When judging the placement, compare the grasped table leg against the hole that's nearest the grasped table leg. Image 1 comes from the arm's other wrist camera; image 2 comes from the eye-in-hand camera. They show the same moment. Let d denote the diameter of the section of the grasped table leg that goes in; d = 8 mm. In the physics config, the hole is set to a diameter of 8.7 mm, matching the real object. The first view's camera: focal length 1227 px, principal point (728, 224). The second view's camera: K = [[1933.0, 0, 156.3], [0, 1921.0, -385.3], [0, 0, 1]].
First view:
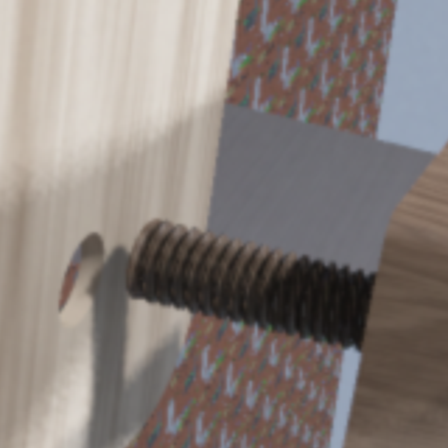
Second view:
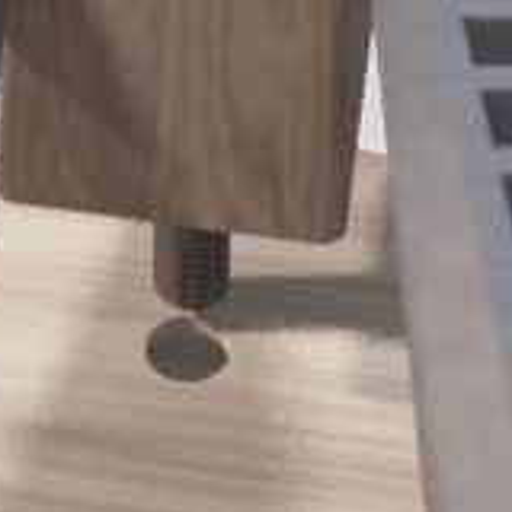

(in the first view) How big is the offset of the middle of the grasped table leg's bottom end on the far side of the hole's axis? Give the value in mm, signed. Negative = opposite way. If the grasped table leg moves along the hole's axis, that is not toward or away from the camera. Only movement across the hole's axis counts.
+4.9
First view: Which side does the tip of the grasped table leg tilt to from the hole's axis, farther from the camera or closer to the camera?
Farther
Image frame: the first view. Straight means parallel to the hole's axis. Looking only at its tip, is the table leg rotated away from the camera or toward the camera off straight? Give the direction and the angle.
Away from the camera, 2°
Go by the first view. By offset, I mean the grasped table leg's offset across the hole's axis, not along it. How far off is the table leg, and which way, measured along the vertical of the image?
3.1 mm toward the top
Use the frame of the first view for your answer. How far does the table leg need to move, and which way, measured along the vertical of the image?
3.1 mm toward the bottom
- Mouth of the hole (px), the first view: (82, 280)
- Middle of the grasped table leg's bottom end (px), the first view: (143, 258)
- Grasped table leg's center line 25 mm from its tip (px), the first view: (411, 323)
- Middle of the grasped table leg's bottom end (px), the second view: (191, 284)
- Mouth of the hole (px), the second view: (187, 348)
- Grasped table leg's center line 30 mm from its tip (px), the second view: (194, 54)
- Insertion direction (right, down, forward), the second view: [0.00, 0.91, 0.42]
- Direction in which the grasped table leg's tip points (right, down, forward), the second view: [0.00, 0.89, 0.45]
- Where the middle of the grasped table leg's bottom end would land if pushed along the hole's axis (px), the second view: (190, 305)
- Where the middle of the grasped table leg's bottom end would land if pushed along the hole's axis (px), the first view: (111, 250)
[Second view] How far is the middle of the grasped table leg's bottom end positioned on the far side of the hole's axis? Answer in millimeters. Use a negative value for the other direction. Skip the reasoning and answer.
+5.8
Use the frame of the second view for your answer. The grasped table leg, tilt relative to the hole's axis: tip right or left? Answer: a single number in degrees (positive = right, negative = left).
0
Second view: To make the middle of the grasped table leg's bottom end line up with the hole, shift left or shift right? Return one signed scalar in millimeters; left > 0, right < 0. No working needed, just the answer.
+0.3
